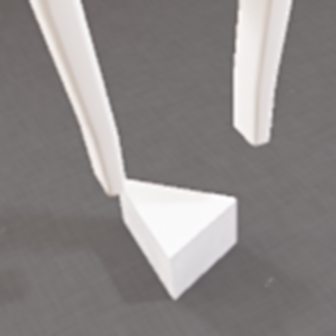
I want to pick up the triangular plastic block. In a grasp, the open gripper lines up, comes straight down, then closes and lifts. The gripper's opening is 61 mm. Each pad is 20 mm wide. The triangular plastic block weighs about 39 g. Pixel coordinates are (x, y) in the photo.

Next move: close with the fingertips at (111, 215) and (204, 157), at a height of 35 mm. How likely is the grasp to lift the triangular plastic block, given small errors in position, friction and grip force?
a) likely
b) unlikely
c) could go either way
b
